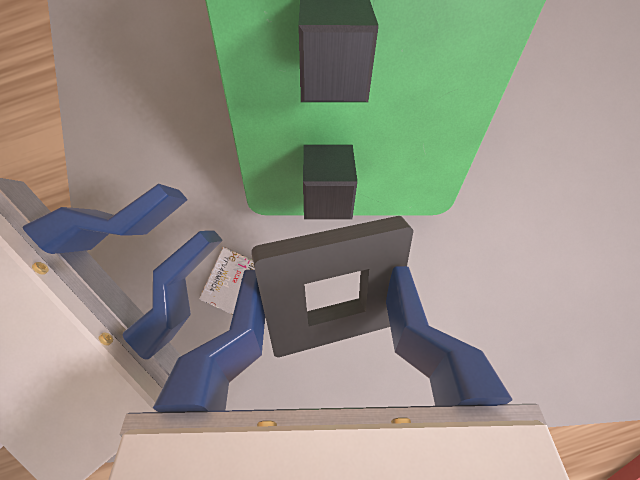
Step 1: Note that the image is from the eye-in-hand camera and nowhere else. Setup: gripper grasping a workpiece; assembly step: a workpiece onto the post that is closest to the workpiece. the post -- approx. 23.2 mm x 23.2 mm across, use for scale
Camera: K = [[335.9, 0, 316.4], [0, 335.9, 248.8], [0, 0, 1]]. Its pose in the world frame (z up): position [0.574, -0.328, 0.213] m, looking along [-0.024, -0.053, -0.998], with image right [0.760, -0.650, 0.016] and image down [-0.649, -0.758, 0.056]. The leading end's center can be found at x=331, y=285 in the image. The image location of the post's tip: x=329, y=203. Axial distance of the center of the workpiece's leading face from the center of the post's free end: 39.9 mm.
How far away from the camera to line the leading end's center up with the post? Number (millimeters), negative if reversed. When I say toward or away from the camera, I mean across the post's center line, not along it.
-4.9
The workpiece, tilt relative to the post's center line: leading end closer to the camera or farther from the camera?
farther
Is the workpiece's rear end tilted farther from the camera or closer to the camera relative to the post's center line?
closer
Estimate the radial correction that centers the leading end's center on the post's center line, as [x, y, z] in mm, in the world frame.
[2.4, 2.2, 3.7]
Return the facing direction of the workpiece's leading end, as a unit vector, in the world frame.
[0.17, 0.61, -0.77]
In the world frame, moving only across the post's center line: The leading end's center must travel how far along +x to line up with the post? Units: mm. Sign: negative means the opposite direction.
2.4
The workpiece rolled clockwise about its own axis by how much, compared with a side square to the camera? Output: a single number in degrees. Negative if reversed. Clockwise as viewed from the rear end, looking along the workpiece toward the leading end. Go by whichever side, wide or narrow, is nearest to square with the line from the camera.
16
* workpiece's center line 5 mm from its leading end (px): x=335, y=294
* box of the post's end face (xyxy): [306, 186, 354, 219]
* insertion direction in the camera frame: [-0.01, -0.78, 0.62]
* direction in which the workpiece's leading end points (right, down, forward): [-0.28, -0.62, 0.74]
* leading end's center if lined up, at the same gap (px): x=333, y=277
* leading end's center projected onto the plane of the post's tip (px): x=328, y=211
